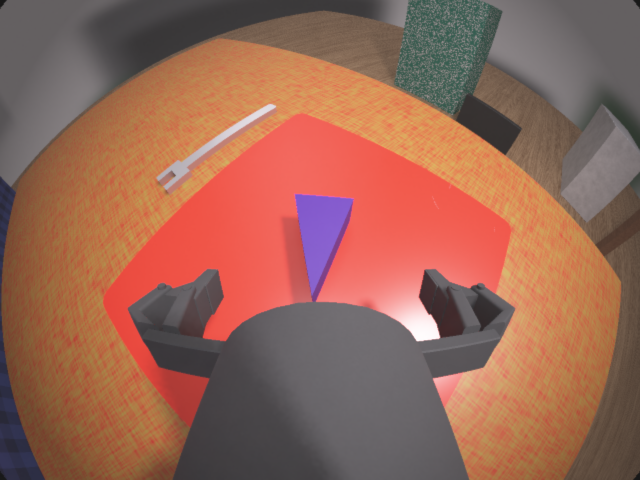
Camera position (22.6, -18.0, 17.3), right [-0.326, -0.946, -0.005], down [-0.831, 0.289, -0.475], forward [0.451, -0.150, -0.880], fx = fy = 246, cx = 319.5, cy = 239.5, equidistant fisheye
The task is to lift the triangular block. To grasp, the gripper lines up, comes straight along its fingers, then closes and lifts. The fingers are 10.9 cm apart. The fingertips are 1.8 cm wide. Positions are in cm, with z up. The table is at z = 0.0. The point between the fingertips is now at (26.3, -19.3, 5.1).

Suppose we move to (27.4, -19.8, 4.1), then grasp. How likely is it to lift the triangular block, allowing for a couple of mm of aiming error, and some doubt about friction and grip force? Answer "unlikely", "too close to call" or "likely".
unlikely

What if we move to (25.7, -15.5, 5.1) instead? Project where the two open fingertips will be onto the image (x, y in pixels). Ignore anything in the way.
(165, 309) and (362, 319)

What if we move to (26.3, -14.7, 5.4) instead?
(152, 302) and (343, 313)
